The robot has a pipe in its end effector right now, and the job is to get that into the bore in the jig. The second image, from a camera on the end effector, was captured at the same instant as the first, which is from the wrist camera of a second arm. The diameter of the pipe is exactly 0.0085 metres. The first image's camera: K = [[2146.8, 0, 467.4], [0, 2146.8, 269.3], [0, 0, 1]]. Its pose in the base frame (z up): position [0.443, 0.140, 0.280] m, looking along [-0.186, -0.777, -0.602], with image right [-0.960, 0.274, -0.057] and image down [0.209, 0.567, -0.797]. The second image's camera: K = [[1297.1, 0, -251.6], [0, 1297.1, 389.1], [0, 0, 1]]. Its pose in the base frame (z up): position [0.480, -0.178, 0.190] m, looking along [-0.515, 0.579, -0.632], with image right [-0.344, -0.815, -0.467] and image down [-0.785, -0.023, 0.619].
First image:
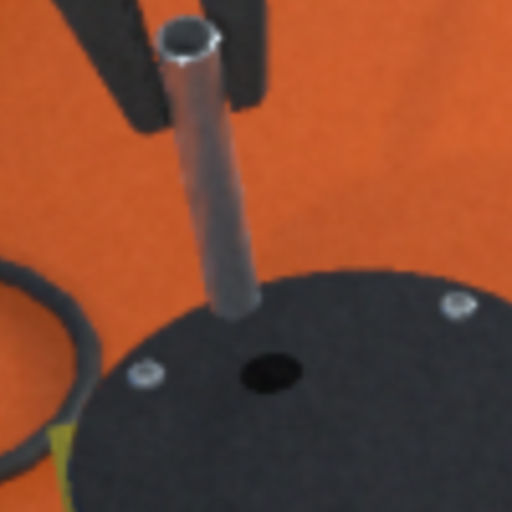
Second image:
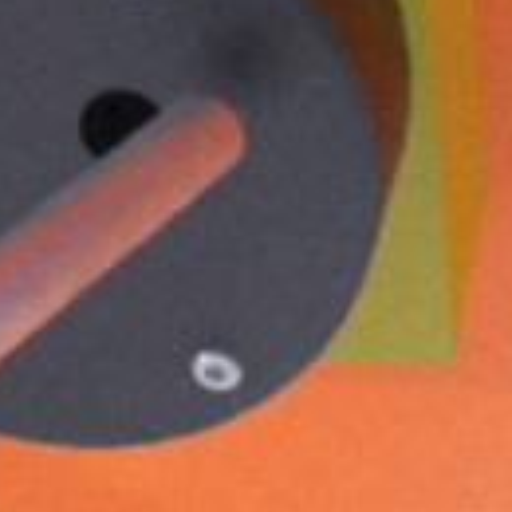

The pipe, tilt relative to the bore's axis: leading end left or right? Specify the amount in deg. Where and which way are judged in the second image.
Right, 17°

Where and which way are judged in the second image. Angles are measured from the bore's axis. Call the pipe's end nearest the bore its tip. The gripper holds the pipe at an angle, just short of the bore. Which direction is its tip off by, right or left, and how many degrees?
Right, 17 degrees

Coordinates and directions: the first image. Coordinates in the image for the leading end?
(233, 297)

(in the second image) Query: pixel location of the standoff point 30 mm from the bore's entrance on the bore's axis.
(35, 283)

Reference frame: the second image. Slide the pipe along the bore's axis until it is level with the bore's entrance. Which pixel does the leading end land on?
(223, 96)

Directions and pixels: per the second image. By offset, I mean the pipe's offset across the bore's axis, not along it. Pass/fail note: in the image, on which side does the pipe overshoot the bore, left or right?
Right

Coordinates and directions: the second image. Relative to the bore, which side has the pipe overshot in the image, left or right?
Right

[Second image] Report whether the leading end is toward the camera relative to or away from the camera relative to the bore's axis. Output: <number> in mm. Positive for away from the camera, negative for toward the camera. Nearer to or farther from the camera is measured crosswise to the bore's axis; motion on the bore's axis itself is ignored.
-9

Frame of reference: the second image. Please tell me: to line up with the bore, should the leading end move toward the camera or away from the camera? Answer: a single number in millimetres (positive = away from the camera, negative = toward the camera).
9

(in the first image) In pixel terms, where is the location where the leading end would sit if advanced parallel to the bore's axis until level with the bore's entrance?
(239, 335)

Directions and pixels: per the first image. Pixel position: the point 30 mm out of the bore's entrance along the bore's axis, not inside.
(249, 222)

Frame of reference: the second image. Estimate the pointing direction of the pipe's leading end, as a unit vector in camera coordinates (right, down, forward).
[0.72, -0.54, 0.43]

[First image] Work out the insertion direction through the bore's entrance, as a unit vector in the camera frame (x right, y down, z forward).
[0.06, 0.80, 0.60]

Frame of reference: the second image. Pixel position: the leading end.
(205, 133)

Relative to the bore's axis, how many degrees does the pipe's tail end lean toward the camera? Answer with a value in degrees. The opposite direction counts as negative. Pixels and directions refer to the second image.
-9

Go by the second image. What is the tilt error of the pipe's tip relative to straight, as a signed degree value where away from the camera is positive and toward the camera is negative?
-9°

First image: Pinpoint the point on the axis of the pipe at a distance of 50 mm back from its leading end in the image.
(198, 106)

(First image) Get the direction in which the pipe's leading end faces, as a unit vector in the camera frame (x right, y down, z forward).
[0.01, 0.56, 0.83]

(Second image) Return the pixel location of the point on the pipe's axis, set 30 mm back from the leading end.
(19, 281)

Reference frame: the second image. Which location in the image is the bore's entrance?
(123, 130)

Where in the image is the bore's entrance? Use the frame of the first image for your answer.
(271, 373)
